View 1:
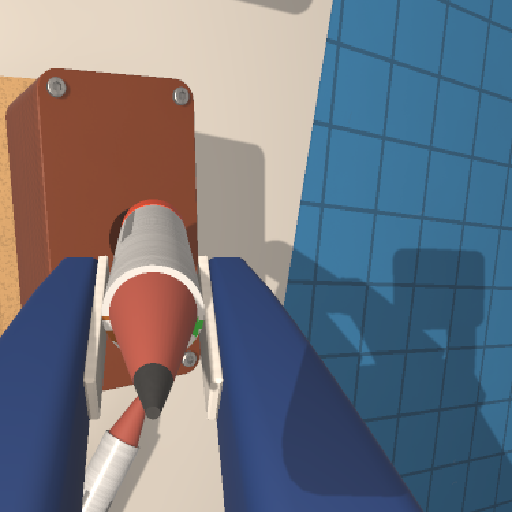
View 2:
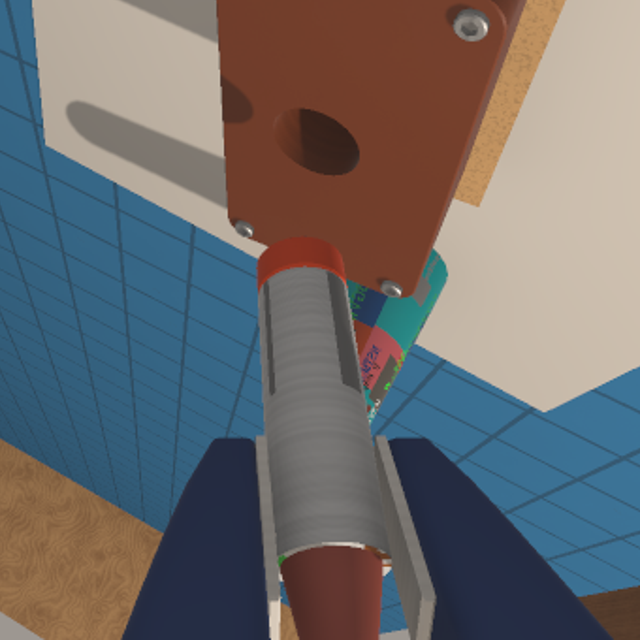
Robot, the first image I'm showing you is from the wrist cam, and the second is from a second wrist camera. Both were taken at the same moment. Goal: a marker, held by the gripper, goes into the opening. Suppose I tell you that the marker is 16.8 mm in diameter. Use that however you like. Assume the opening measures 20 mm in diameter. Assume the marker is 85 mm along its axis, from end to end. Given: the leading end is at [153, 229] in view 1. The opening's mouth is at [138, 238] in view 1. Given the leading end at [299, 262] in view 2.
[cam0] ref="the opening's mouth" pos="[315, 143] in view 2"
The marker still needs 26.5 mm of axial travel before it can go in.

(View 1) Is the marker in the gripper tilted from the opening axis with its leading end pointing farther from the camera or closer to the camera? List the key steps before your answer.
Leading end at [153, 229]
50 mm back along its center line: [153, 298]
If it were straight, that would be at [279, 233]
The difference has a component of 100.4 px closer to the camera
At about 4.64 px/mm, that's 100.4 / 4.64 = 21.6 mm
Its tail end leans asin(21.6 / 50) = 26° that way, so its leading end points farther from the camera
Final answer: farther

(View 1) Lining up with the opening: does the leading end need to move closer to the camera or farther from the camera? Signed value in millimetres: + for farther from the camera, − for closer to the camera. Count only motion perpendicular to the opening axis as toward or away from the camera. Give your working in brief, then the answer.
View 1: leading end at [153, 229], opening at [138, 238]
View 2: leading end at [299, 262], opening at [315, 143]
Let g be the gap along the axis, d the offset away from view 1's camera, and s the offset downward in view 1
s ≈ -2.7 mm
In view 1 it looks 3.9 mm out along the axis: 0.43 g + 0.9 d + 0.02 s = 3.9
In view 2 it looks 22.0 mm out along the axis: 0.8 g + 0.09 d - 0.6 s = 22.0
Solving: g = 26.4 mm, d = -8.2 mm
Final answer: 8.2

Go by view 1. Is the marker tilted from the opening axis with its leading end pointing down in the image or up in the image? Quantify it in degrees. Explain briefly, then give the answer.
Leading end at [153, 229]
50 mm back along its center line: [153, 298]
If it were straight, that would be at [279, 233]
The difference has a component of 69.4 px down in the image
At about 5.6 px/mm, that's 69.4 / 5.6 = 12.4 mm
Its tail end leans asin(12.4 / 50) = 14° that way, so its leading end points up in the image
Final answer: up, 14°
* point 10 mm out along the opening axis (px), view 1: [152, 239]
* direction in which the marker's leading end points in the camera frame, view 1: [0.00, -0.36, 0.93]
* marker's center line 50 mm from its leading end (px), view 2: [326, 516]
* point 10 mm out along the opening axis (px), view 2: [296, 177]
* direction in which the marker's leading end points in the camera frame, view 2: [0.00, -0.67, 0.74]
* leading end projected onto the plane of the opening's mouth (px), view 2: [349, 166]
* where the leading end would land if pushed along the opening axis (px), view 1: [114, 228]
